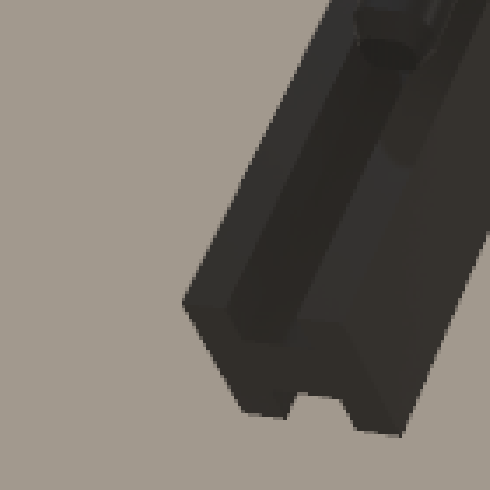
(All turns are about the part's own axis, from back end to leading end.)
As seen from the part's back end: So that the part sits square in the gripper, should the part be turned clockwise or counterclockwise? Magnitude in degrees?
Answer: 7 degrees counterclockwise
